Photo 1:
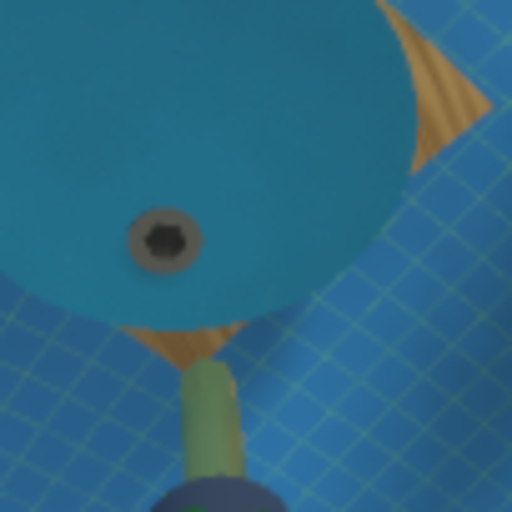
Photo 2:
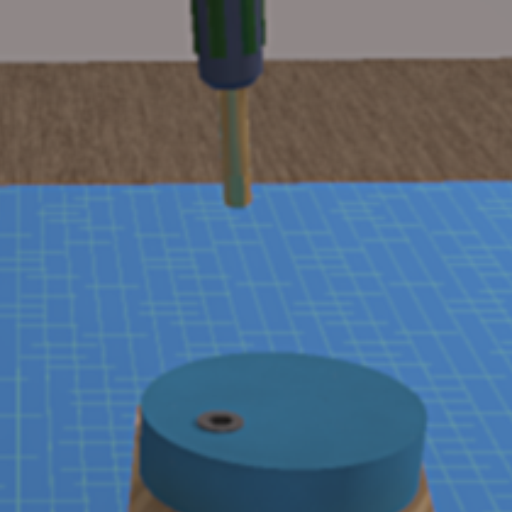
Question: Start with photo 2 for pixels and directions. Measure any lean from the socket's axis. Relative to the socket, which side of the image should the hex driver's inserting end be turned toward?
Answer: Left
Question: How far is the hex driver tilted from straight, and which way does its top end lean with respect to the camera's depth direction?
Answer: 2 degrees, top end toward the camera
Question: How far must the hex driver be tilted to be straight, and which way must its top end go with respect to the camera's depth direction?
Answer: 2 degrees, top end away from the camera
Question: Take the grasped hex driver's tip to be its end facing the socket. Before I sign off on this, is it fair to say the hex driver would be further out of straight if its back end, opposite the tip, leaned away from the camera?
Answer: No
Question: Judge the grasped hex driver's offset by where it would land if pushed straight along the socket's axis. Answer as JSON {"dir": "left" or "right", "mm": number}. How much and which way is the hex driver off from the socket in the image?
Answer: {"dir": "right", "mm": 2}
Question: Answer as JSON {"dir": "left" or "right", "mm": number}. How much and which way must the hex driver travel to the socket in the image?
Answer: {"dir": "left", "mm": 2}
